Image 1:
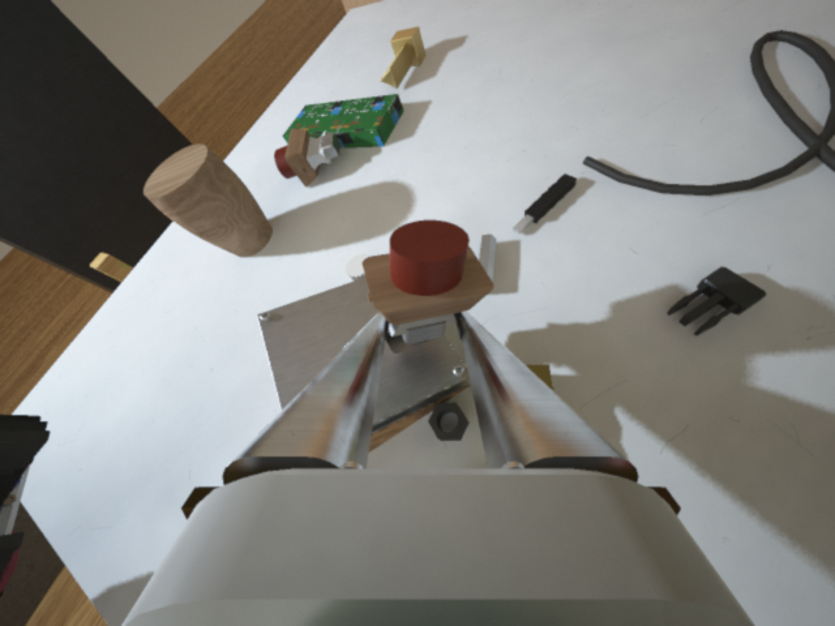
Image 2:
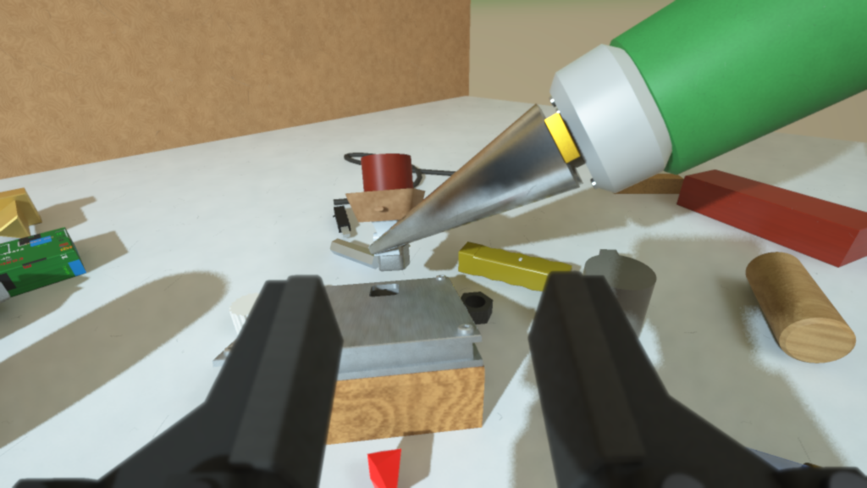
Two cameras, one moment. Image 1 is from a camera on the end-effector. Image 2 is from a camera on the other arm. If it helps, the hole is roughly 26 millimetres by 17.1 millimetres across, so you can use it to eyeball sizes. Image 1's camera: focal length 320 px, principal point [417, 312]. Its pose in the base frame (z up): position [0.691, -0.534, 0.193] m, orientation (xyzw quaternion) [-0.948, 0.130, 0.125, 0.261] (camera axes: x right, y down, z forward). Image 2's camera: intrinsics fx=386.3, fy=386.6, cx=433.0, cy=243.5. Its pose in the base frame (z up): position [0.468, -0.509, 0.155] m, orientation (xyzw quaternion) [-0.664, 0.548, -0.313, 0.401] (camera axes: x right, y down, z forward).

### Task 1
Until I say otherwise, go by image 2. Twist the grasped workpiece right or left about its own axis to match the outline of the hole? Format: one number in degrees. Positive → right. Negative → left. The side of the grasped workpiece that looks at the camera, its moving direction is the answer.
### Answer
11
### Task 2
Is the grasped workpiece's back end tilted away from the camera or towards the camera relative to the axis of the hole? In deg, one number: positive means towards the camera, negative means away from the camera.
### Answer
-3
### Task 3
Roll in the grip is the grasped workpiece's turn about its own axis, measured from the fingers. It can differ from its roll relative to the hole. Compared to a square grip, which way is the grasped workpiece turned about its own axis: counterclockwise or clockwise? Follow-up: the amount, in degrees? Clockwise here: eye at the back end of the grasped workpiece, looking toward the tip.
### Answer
Counterclockwise, 17°
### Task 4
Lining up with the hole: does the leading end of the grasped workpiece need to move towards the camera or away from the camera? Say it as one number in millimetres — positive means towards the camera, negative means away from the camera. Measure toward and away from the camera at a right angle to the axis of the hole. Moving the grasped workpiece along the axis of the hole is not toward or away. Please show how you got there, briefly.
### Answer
Image 2: tip at [395, 267], hole at [384, 289]
Image 1: tip at [421, 330], hole at [407, 336]
Let g be the gap along the axis, d the offset away from image 2's camera, and s the offset to the right in image 2
s ≈ 7.5 mm
In image 2 it looks 13.0 mm out along the axis: 0.97 g + 0.26 d = 13.0
In image 1 it looks 8.8 mm across the axis (right is positive): 0.9 d + 0.44 s = 8.8
Solving: g = 11.8 mm, d = 6.1 mm
=> 6.1
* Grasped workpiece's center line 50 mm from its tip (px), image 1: [427, 267]
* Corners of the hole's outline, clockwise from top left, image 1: [382, 334], [419, 319], [431, 339], [394, 355]
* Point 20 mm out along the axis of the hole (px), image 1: [406, 317]
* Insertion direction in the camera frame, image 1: [0.00, 0.62, 0.78]
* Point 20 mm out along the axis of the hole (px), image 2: [381, 257]
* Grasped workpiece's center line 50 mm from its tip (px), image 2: [388, 185]
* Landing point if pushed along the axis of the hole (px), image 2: [396, 286]
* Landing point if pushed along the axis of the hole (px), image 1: [421, 341]
